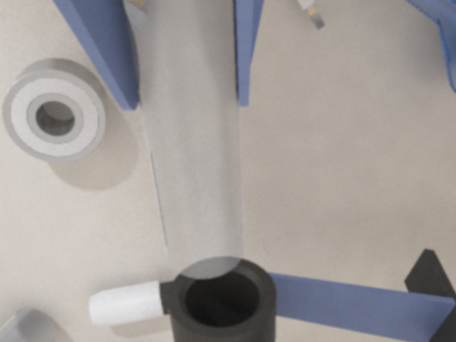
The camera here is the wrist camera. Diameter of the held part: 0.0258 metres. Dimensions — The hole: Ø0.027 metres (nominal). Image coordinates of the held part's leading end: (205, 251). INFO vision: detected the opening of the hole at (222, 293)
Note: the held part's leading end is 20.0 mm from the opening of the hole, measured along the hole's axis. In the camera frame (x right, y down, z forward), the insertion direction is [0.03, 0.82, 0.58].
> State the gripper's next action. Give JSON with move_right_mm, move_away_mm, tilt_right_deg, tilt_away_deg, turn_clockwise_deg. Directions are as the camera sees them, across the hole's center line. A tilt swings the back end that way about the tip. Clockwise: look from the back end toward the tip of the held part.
{"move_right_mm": 4.6, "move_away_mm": -0.6, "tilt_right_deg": 0, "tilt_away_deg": 4, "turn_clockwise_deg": 0}
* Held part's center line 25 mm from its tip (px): (199, 192)
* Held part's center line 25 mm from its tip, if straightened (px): (199, 189)
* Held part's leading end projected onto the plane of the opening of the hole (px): (209, 293)
